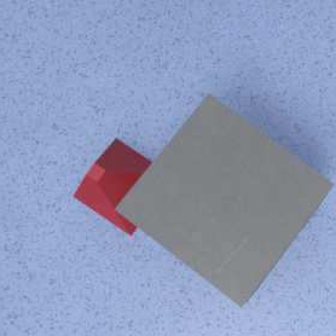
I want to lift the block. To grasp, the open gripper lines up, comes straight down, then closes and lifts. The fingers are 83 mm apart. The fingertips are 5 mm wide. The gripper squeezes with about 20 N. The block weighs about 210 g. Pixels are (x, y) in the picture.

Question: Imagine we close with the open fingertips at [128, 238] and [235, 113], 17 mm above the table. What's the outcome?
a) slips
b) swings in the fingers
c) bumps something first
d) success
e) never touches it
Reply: a
